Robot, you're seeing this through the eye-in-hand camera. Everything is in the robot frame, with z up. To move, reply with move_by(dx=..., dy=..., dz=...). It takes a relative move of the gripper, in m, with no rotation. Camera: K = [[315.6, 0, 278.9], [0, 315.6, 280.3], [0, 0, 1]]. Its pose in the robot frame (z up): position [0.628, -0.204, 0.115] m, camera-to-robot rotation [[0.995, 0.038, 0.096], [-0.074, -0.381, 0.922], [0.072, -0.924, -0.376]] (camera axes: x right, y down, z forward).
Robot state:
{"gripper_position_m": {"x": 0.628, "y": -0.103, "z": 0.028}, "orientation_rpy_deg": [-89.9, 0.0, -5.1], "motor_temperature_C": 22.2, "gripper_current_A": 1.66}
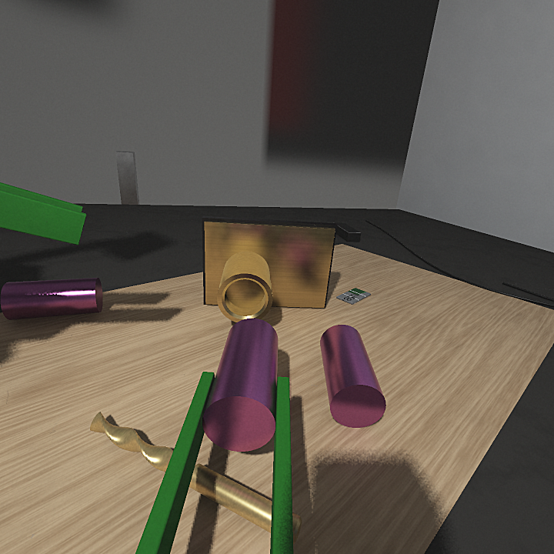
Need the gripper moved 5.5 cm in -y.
move_by(dx=0.000, dy=-0.055, dz=0.000)
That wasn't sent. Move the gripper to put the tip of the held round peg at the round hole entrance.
move_by(dx=-0.005, dy=0.045, dz=0.000)
